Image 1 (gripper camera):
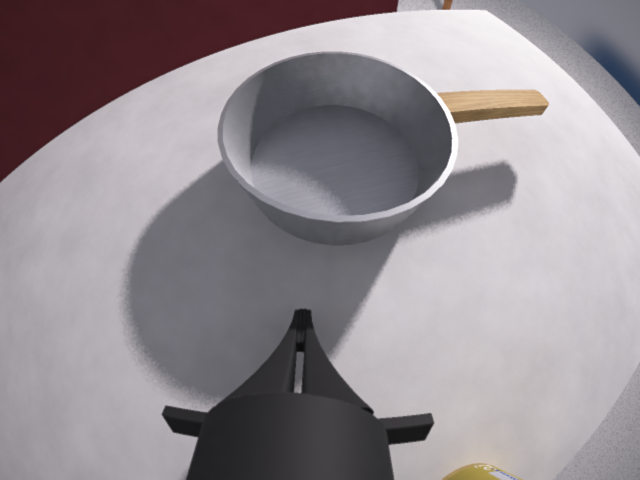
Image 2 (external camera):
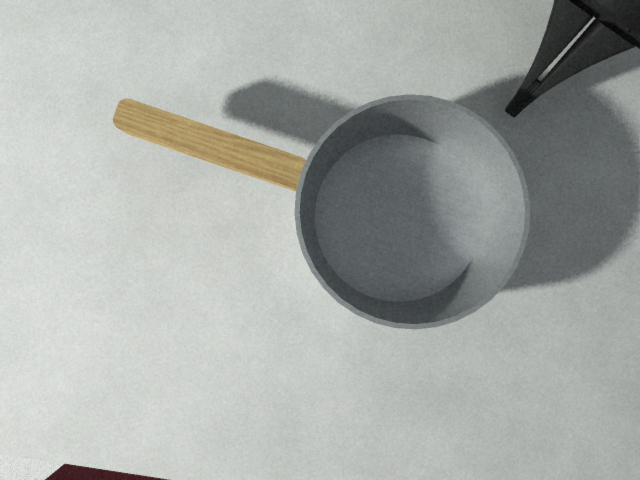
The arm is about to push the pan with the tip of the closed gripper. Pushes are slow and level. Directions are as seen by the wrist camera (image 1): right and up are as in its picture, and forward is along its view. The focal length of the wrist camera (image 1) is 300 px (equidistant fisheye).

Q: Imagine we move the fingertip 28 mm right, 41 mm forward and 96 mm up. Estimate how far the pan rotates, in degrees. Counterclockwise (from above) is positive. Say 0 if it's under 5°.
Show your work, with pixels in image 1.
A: The push goes from [303, 313] to [343, 170].
In image 1, it goes mostly up.
The center of mass is at [348, 145]. Projected to the push's height, it's at [346, 154].
The push's line passes through the center of mass.
Pushing up, through the center of mass, slides it with almost no turn.
Answer: 0
